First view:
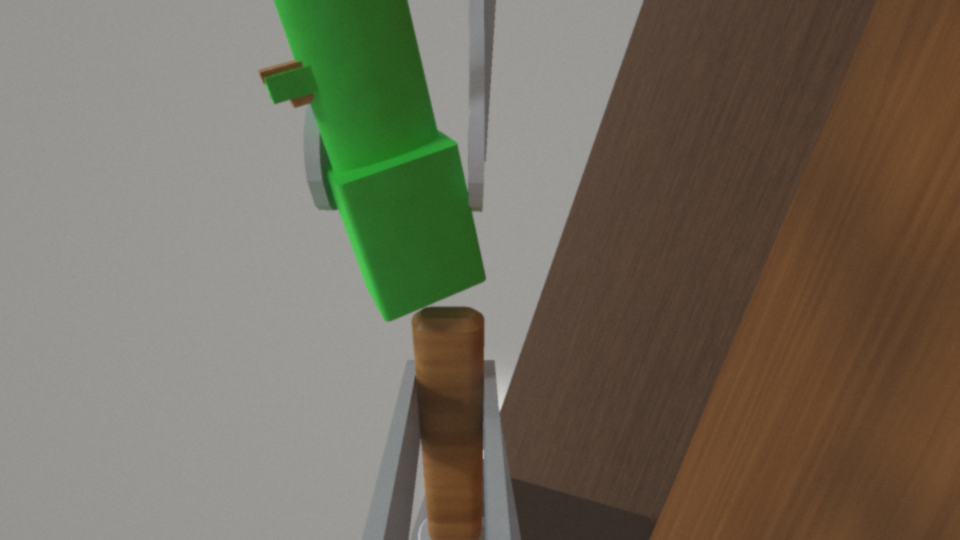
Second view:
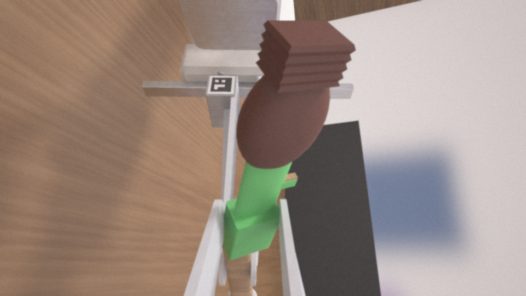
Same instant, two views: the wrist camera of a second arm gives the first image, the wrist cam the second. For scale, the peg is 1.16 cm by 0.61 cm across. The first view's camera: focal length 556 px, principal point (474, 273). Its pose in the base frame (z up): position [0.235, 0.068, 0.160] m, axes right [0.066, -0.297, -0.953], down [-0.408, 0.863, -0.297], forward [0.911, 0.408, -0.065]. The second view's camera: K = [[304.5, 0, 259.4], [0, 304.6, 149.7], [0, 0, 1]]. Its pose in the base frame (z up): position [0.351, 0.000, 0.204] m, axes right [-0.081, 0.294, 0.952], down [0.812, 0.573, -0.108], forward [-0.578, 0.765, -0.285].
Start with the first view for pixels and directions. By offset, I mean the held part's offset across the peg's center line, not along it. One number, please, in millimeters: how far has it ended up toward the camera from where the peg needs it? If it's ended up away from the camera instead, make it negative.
-2.0 mm
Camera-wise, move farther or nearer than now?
Nearer
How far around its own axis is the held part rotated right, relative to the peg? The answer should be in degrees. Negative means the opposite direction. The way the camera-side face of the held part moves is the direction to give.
+25
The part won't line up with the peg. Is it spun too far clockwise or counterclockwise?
It's spun 25° too far counterclockwise.
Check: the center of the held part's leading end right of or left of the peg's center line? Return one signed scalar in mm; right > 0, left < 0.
-3.2
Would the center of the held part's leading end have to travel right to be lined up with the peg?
Yes
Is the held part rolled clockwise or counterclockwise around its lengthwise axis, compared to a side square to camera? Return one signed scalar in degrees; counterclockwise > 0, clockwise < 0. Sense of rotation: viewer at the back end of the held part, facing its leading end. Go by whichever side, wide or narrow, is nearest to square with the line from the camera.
+12
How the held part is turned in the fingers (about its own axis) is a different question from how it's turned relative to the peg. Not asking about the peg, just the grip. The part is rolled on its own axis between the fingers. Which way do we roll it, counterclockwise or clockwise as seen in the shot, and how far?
Clockwise, 24°
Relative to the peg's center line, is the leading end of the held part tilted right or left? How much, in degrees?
Right, 11 degrees
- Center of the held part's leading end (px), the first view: (425, 285)
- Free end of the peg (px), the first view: (447, 312)
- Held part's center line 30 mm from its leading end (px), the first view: (370, 93)
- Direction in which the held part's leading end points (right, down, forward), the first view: [0.19, 0.82, 0.55]
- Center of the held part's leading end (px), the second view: (244, 241)
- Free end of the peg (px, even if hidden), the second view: (236, 242)
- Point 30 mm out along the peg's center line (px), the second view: (231, 196)
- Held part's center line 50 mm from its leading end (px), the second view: (273, 150)
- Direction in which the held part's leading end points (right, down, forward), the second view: [-0.19, 0.69, 0.69]
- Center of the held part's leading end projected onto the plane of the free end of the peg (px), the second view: (244, 246)
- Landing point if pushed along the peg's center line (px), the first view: (427, 305)
